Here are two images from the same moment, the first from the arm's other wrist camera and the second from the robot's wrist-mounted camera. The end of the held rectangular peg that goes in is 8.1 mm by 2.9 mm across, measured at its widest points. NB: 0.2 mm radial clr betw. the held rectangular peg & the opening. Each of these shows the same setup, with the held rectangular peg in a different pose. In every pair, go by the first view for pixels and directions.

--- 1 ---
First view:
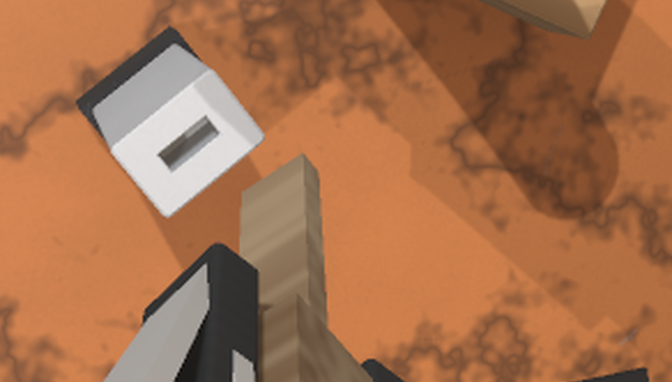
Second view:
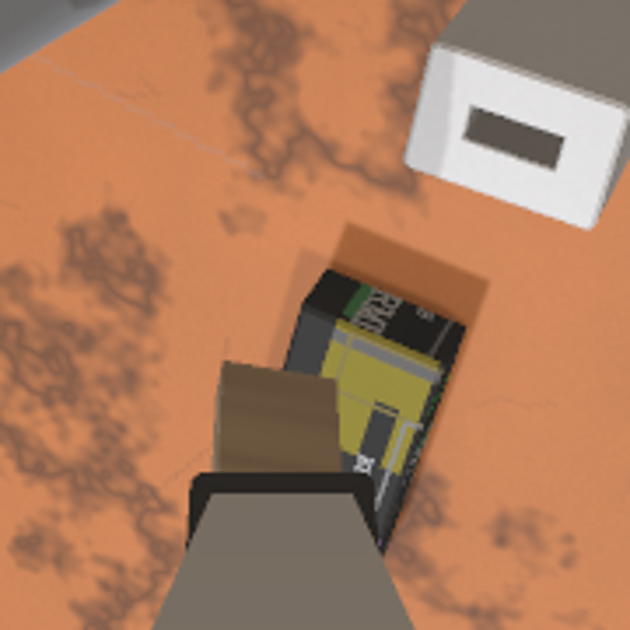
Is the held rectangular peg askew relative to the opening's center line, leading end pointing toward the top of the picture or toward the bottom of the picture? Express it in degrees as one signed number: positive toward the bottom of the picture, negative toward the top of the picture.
-18
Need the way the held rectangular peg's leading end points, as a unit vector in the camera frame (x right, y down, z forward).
[0.00, -0.46, 0.89]
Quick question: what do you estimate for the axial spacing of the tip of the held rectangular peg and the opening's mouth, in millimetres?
45.0

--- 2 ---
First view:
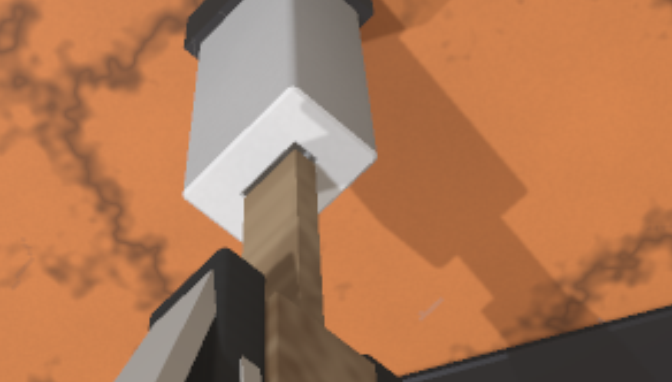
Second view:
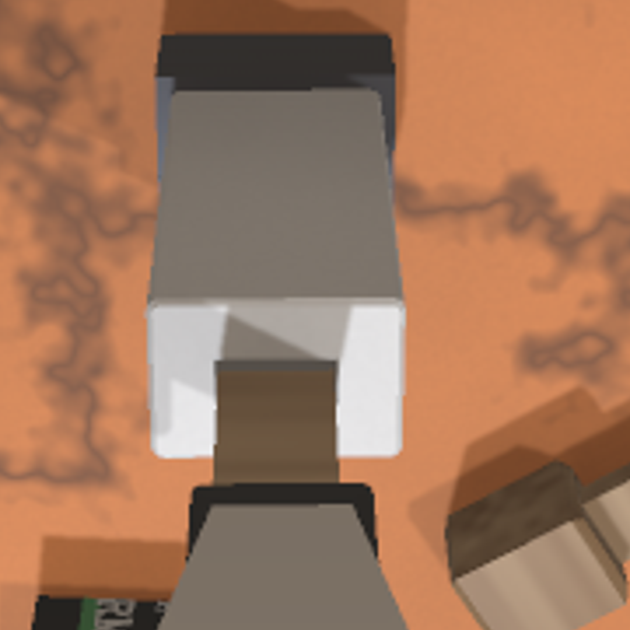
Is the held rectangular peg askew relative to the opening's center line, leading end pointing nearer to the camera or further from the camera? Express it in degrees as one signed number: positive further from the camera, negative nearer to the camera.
0
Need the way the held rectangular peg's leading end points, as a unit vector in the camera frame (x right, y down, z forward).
[0.00, -0.46, 0.89]
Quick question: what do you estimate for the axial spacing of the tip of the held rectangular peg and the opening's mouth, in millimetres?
0.9

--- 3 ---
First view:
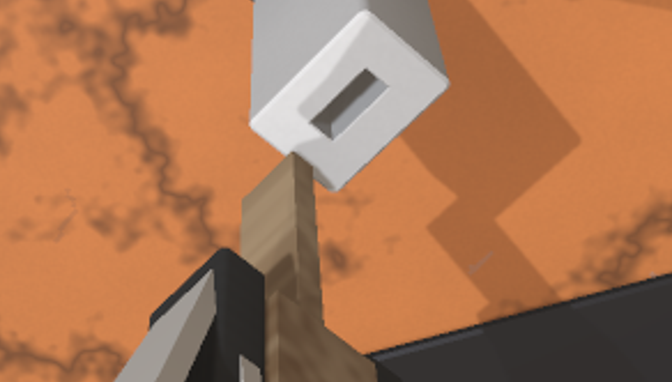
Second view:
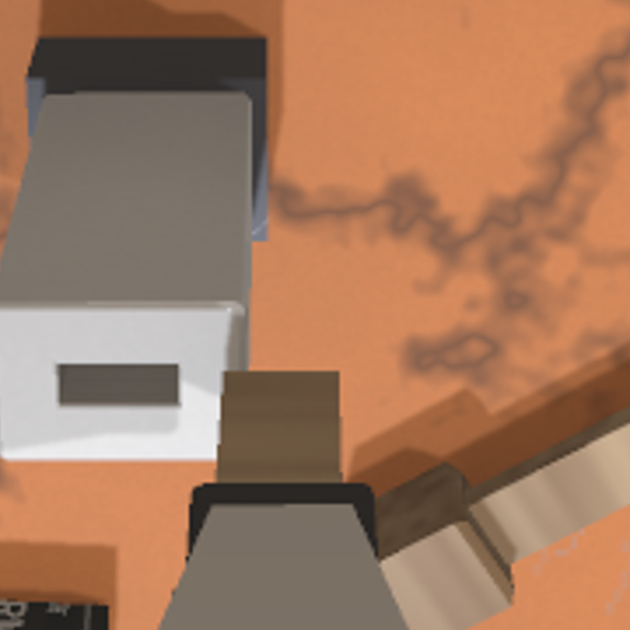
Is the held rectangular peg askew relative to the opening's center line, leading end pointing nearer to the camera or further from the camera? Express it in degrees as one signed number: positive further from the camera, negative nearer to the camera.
0
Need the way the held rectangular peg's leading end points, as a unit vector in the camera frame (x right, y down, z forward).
[-0.01, -0.45, 0.89]
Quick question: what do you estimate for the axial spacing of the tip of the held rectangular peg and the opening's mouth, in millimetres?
1.1

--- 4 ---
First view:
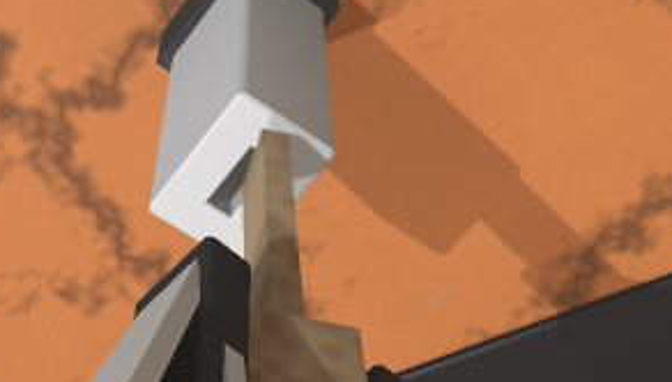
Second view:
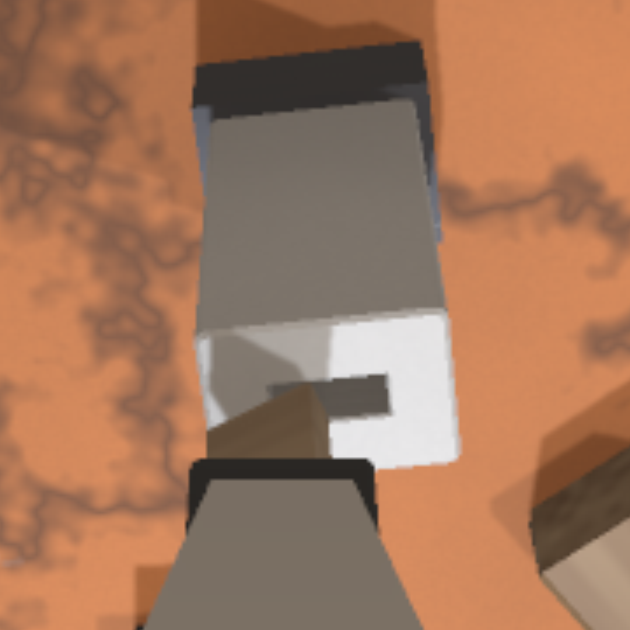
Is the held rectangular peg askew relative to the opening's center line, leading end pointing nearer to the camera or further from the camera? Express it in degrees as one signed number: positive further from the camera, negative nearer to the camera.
-4
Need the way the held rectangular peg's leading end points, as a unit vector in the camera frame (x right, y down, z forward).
[-0.04, -0.51, 0.86]
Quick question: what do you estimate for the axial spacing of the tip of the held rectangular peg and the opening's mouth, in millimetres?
2.2
